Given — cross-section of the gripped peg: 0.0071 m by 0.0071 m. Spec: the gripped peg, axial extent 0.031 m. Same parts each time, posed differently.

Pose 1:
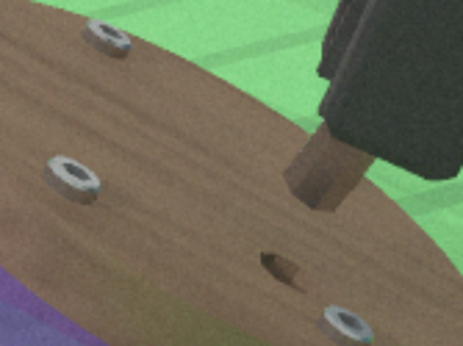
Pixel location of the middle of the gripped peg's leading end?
(312, 186)

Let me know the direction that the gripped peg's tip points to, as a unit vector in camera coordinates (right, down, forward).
[-0.44, 0.51, 0.74]

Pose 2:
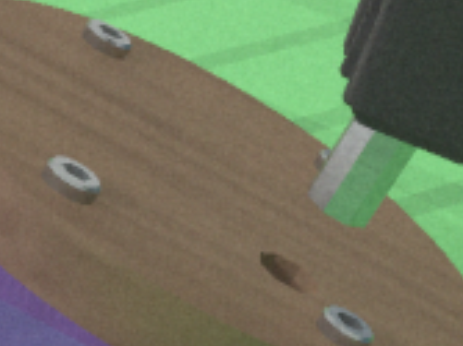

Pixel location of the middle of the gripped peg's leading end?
(336, 206)

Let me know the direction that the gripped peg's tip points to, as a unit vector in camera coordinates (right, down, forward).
[-0.47, 0.71, 0.53]

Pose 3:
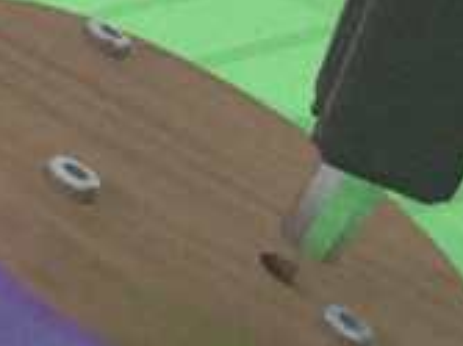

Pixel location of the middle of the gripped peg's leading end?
(307, 244)

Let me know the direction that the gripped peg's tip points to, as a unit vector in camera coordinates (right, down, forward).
[-0.47, 0.72, 0.51]
